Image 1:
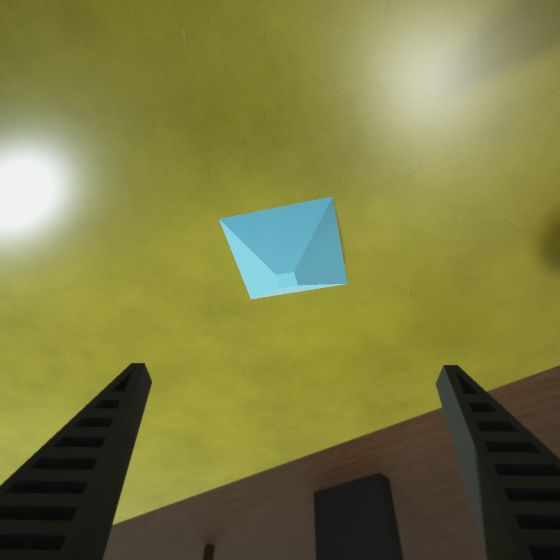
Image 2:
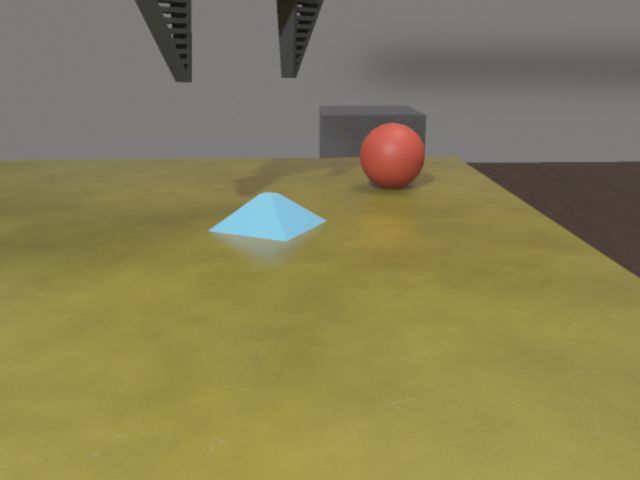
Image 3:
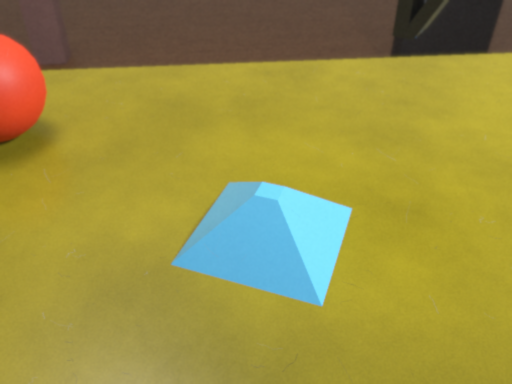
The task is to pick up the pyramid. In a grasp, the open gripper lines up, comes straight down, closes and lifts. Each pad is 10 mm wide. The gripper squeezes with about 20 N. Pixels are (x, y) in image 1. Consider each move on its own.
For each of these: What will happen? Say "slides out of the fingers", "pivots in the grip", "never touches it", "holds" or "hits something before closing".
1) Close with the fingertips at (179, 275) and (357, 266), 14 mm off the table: slides out of the fingers
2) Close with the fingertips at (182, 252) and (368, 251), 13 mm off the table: slides out of the fingers
